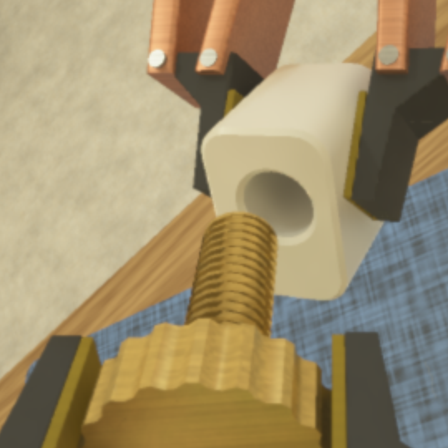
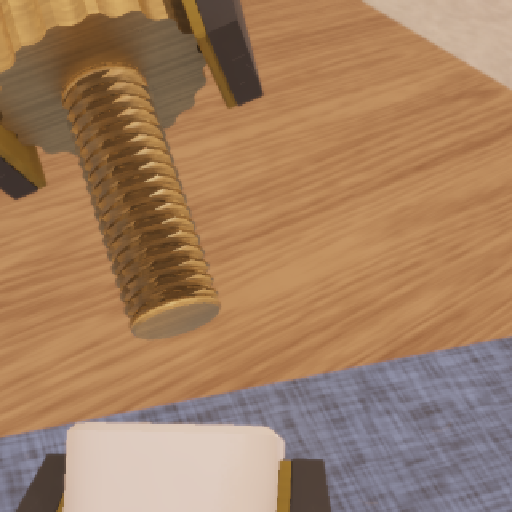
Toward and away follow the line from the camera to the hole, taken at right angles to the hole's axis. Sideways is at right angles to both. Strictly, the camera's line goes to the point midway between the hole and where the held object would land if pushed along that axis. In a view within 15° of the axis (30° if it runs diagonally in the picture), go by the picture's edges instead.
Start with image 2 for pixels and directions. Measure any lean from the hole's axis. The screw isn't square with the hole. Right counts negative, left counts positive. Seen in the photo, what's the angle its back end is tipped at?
19°

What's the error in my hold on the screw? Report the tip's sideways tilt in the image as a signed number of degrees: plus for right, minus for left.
19°

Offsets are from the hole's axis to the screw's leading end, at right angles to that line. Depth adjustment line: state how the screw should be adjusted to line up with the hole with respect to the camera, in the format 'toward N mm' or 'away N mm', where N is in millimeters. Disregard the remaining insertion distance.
away 2.4 mm

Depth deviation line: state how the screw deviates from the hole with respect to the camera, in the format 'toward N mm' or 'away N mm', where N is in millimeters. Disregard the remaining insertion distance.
toward 2.4 mm

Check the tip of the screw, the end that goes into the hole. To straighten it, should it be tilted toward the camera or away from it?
Away from it

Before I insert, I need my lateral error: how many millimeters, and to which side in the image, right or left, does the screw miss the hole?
0.7 mm, left

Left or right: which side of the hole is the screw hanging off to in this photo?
left
